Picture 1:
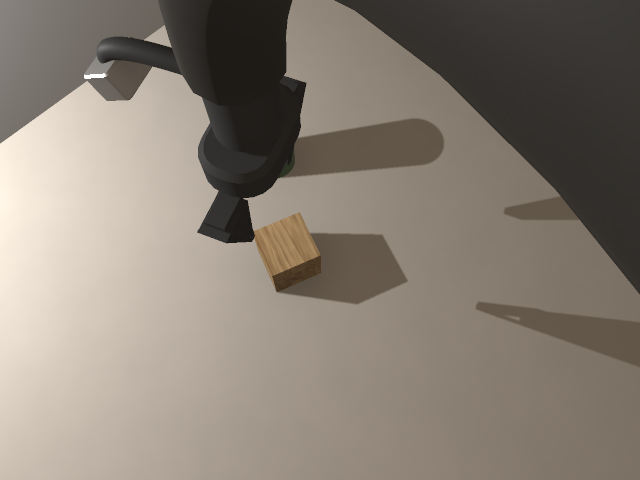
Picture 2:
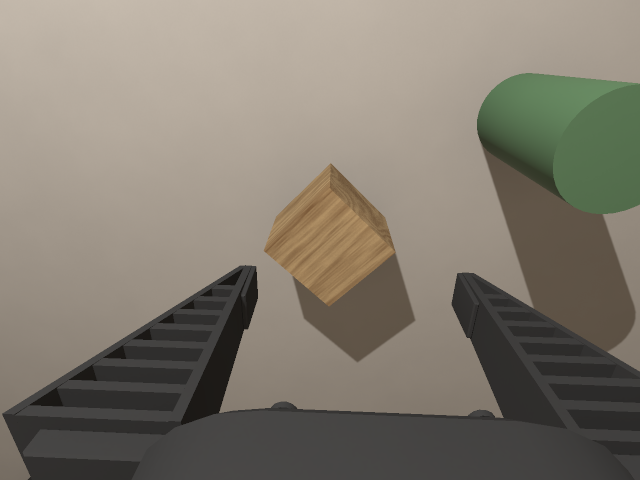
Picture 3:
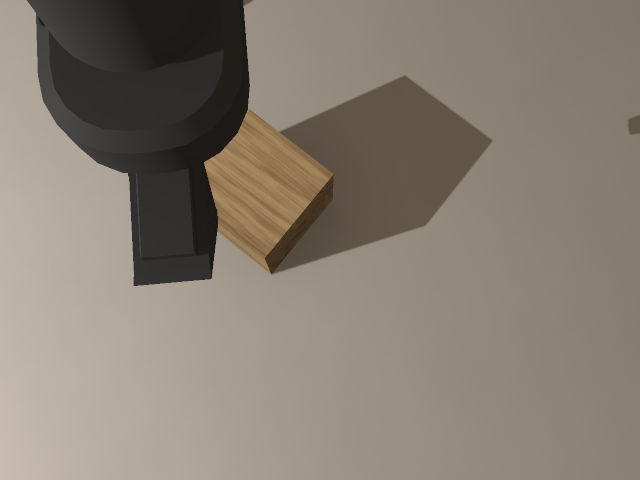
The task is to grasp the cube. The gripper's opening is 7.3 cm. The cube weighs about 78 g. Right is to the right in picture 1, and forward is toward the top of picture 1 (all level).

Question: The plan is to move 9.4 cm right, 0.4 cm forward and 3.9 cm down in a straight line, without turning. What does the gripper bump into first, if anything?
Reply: Nothing
